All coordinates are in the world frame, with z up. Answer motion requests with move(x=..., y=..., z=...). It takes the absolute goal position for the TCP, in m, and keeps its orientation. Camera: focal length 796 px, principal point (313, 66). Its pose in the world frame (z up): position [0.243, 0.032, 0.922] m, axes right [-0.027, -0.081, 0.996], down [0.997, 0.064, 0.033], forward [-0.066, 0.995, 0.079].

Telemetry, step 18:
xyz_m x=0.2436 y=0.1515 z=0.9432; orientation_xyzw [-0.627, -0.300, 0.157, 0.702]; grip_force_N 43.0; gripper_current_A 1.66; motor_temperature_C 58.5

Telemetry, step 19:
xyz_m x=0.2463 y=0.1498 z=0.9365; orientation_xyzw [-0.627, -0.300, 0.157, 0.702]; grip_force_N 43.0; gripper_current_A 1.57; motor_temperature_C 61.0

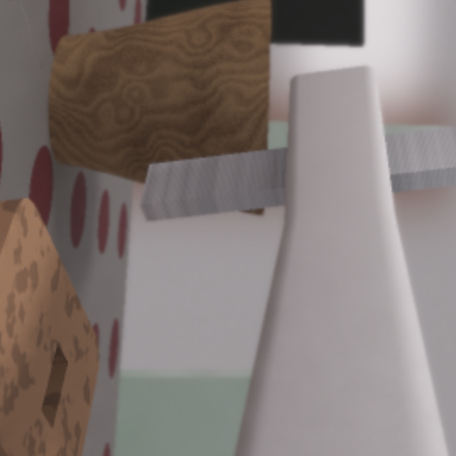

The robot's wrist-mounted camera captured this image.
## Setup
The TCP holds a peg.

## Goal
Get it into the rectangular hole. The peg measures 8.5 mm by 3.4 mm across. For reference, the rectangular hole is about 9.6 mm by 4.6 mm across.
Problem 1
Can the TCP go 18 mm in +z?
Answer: move(x=0.2463, y=0.1498, z=0.9545)

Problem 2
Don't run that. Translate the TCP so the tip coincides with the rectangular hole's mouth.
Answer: move(x=0.2706, y=0.1408, z=0.9266)

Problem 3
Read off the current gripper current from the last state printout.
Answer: 1.57 A
